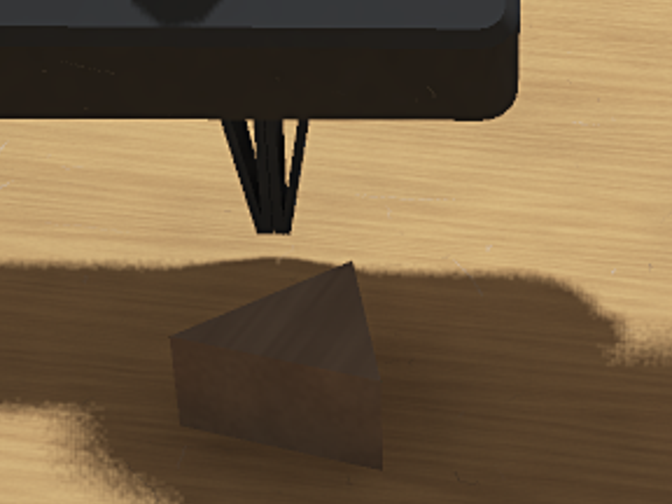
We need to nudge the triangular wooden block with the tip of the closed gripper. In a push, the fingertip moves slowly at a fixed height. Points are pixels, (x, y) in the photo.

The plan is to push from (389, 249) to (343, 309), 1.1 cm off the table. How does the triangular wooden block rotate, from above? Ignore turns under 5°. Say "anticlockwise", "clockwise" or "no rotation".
no rotation
